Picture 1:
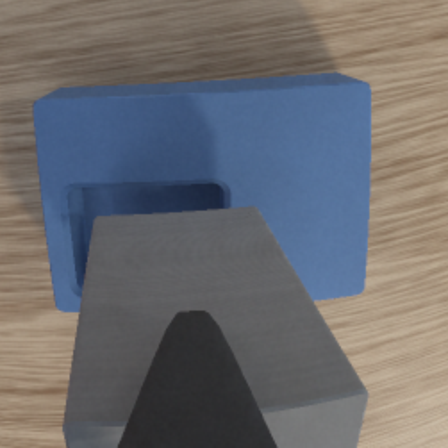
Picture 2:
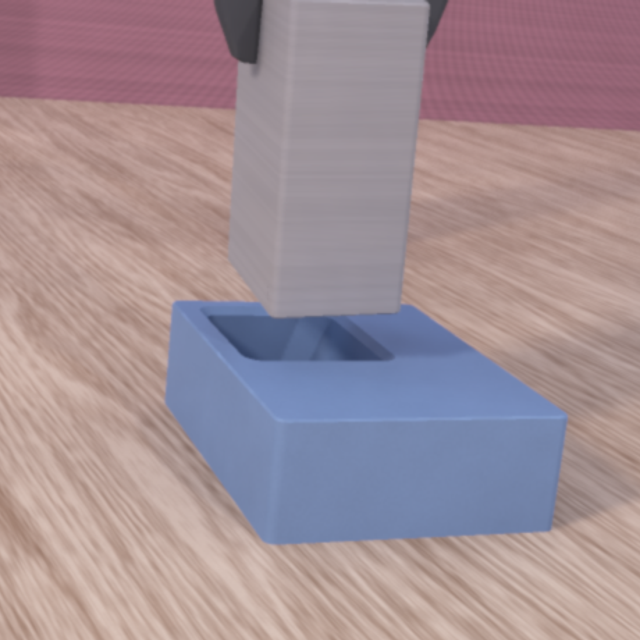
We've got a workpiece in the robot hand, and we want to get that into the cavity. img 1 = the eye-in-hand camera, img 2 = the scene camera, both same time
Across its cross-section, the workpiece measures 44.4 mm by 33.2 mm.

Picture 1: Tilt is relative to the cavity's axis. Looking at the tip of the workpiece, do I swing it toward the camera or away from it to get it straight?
Away
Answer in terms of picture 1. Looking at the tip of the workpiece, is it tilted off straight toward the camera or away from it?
Toward
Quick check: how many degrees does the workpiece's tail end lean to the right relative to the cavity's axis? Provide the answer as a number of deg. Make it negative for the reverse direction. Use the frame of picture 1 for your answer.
+6
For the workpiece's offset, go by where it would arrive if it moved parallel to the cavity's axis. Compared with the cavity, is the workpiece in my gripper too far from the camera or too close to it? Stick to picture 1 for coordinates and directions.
It's too close to the camera.
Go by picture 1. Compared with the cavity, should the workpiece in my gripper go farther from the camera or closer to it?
It should go farther from the camera.
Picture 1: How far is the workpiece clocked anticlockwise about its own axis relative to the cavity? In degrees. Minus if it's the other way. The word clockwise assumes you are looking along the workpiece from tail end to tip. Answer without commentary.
-1
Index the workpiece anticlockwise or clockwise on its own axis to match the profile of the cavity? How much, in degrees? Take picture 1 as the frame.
Anticlockwise, 1°
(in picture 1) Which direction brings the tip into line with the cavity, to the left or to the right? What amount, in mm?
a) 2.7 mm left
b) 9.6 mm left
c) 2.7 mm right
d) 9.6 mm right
b
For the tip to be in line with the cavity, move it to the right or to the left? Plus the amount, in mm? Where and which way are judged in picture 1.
Left, 9.6 mm
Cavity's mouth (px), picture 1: (147, 243)
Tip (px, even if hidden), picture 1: (178, 264)
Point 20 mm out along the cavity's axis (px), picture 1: (142, 273)
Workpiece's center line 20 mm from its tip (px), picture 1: (185, 303)
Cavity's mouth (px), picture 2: (294, 332)
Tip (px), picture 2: (311, 285)
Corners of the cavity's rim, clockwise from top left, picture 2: (204, 307), (330, 309), (391, 359), (252, 358)
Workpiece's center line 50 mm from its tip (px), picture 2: (325, 91)
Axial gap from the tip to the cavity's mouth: 15.0 mm
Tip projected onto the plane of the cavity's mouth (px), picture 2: (305, 342)
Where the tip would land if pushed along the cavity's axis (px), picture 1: (179, 243)
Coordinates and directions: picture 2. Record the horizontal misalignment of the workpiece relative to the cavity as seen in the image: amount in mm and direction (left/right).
3.0 mm right
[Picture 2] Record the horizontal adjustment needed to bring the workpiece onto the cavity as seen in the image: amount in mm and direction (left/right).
3.0 mm left
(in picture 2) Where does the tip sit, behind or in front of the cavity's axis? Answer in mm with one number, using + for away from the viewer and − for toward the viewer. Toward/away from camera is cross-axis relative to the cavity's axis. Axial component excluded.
-9.2
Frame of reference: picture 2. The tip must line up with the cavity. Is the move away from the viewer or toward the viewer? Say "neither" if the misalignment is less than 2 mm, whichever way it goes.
Away
